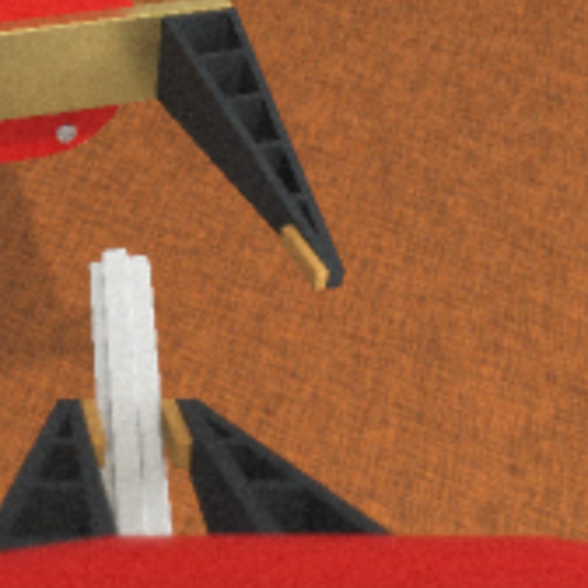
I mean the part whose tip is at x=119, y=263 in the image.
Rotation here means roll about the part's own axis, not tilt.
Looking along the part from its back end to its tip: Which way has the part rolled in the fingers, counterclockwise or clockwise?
Counterclockwise
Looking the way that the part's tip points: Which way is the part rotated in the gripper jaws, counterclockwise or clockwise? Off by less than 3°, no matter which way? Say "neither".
Counterclockwise
